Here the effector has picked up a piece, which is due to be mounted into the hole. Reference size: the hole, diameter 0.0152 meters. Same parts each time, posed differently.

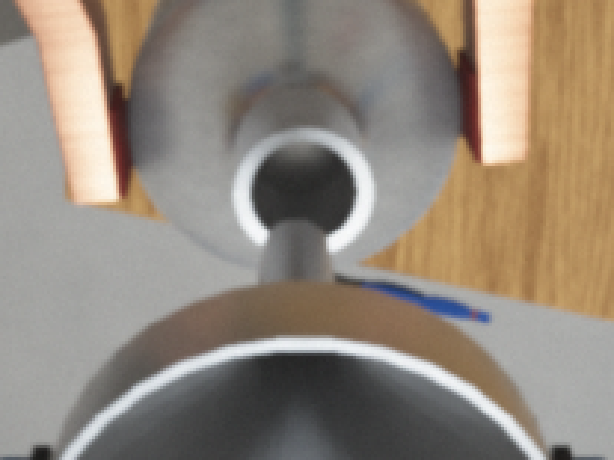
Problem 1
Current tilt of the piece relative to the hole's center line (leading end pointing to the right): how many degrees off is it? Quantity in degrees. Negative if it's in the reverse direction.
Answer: 2
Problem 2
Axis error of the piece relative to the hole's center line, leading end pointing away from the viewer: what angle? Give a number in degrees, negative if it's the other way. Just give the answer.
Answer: -1
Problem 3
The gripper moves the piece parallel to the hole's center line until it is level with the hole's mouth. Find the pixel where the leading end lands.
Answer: (293, 216)
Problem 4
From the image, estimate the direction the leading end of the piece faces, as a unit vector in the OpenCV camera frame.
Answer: [-0.01, -0.24, 0.97]

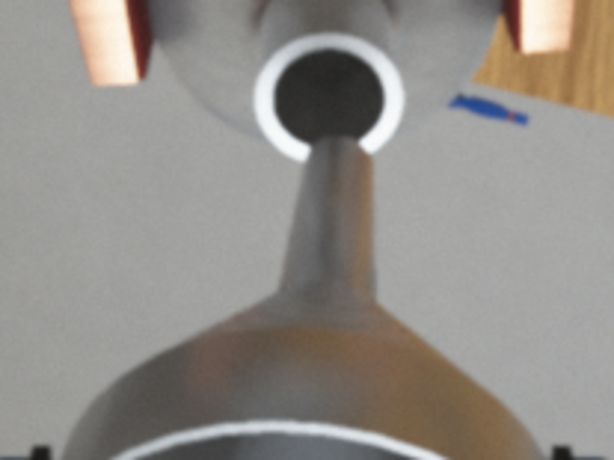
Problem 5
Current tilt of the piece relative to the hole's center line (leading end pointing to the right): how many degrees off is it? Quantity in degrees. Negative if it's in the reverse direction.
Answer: 5
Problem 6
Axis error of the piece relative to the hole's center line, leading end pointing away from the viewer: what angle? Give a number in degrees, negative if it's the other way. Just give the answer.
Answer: -3
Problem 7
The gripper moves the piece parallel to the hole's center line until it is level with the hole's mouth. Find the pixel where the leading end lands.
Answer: (336, 133)
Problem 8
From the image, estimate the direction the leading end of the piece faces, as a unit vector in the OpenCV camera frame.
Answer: [0.08, -0.47, 0.88]
